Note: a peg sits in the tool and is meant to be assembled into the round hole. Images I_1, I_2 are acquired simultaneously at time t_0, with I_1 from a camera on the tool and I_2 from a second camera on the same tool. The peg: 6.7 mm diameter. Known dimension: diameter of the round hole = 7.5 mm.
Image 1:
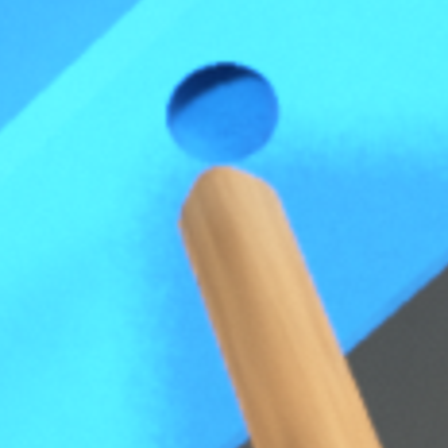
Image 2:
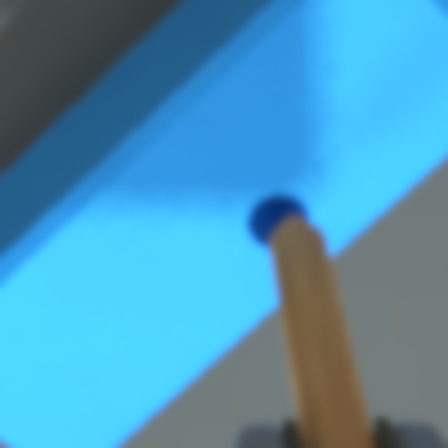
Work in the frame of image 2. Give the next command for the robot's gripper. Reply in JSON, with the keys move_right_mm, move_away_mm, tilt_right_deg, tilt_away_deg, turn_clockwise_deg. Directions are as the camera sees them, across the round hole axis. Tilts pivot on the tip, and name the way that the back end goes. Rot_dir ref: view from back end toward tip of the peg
{"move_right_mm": -1.6, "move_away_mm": 1.9, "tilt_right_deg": 3, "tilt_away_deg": 1, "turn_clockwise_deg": 0}
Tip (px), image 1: [219, 190]
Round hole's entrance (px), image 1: [222, 113]
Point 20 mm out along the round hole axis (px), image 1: [262, 259]
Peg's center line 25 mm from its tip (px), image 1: [294, 389]
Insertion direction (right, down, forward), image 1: [-0.01, -0.42, 0.91]
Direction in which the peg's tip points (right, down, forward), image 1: [-0.06, -0.42, 0.91]
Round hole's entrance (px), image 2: [278, 222]
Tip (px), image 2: [294, 229]
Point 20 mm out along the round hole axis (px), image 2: [303, 305]
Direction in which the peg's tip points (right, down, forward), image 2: [0.05, -0.42, 0.91]
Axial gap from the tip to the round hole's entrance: 6.4 mm
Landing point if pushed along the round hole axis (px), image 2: [286, 204]
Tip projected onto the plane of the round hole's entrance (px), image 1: [207, 145]
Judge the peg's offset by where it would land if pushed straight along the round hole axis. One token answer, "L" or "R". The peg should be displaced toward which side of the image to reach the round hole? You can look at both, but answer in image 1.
R
